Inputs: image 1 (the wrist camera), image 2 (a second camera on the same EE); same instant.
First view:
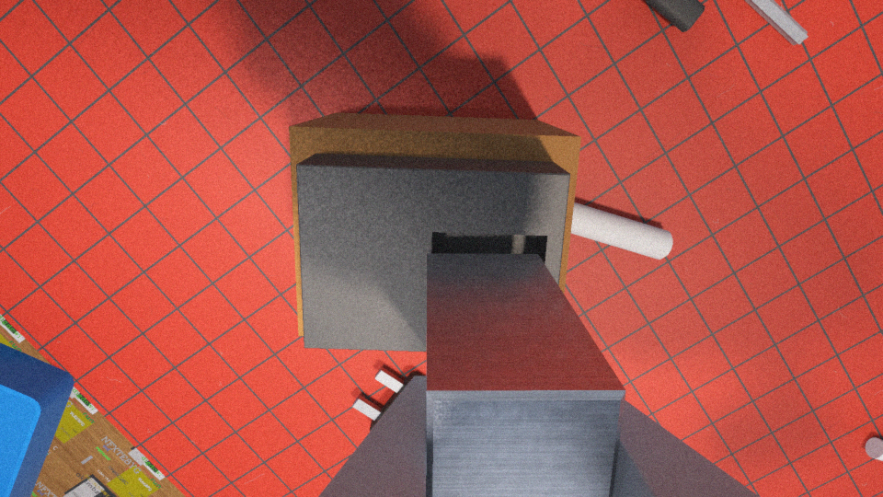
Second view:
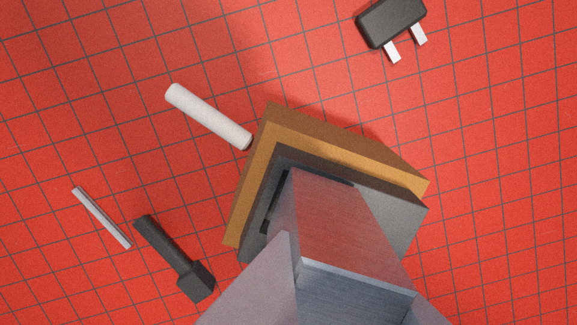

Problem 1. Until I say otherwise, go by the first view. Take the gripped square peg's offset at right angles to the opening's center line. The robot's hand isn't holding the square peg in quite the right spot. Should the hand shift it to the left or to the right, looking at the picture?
It should shift it to the right.

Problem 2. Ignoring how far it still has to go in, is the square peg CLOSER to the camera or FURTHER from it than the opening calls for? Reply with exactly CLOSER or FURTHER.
FURTHER

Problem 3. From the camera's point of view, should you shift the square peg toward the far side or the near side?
The near side

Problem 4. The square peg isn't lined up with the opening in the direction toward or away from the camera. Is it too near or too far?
Too far
